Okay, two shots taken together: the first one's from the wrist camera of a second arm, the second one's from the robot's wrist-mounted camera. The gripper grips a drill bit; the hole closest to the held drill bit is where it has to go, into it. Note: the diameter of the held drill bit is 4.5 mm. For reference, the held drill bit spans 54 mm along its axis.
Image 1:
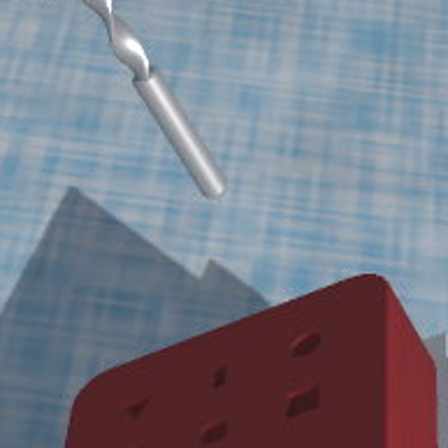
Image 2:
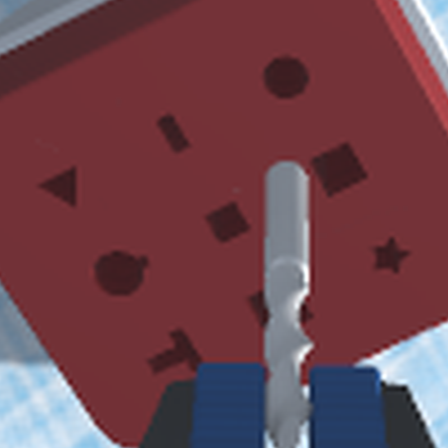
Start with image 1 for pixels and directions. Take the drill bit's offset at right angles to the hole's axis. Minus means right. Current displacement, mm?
-1.0 mm
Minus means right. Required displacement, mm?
1.0 mm
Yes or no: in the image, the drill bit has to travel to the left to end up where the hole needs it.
Yes
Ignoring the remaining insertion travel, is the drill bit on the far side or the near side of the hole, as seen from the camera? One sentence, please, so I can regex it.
It is on the far side.
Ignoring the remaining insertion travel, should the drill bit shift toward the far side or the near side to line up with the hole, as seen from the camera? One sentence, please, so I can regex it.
It should shift toward the near side.
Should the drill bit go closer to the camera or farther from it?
Closer
